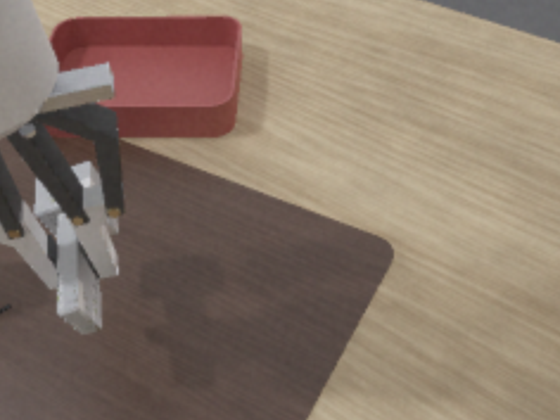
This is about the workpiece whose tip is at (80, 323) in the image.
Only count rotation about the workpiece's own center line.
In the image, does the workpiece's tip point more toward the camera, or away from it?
Toward
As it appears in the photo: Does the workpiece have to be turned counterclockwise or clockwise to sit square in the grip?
Clockwise
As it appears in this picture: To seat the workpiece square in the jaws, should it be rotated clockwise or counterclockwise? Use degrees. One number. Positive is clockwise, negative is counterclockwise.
9
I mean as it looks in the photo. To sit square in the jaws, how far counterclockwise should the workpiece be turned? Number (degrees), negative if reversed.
-9
